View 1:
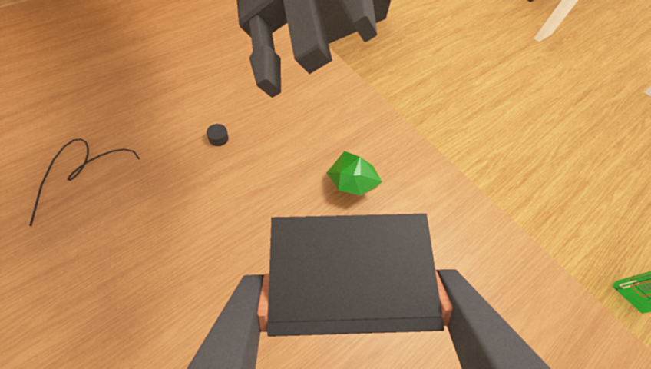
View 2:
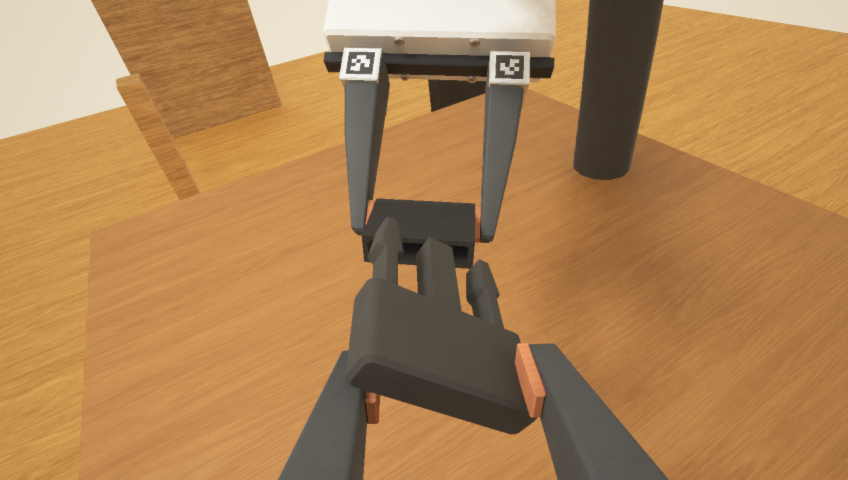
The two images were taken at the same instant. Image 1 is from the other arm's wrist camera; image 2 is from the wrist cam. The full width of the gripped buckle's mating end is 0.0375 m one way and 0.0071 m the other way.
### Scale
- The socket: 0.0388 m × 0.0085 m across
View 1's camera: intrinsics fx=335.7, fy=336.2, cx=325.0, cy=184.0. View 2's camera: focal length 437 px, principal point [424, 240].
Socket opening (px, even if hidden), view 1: [347, 221]
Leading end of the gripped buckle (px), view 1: [314, 61]
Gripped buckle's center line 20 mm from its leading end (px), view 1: [302, 10]
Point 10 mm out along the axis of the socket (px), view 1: [345, 189]
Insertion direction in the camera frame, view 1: [0.03, 0.92, -0.39]
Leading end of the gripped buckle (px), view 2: [433, 249]
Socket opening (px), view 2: [417, 252]
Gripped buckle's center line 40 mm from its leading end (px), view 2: [445, 369]
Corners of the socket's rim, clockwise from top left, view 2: [367, 240], [469, 246], [467, 264], [368, 258]
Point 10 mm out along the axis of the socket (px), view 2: [414, 268]
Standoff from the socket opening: 35.4 mm
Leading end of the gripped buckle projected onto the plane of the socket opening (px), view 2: [442, 191]
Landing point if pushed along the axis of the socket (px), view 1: [316, 187]
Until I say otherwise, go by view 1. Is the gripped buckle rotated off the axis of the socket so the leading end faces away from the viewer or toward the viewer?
Toward
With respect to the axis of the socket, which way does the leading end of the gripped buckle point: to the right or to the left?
Right
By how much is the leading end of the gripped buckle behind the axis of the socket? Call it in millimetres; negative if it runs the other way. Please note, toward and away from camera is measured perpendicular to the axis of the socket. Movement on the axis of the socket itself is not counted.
-27.2
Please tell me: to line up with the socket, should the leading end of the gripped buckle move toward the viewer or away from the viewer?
Away
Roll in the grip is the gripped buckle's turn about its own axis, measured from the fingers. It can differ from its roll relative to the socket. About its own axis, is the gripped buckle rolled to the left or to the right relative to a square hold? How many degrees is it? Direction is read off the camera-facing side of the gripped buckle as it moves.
Left, 31°
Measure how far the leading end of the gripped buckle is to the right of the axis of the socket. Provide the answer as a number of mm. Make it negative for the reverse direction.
-7.4
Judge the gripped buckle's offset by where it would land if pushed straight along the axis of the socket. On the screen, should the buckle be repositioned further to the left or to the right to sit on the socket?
It should be repositioned further to the right.
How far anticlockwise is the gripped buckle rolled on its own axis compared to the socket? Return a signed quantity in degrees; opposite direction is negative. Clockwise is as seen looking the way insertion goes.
-31
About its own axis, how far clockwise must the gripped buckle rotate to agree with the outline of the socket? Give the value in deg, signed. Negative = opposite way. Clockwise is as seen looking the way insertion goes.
-31
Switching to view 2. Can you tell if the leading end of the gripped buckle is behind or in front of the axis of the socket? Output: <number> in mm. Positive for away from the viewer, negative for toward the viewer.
-27.7
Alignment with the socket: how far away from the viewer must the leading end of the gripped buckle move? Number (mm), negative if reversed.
+27.7
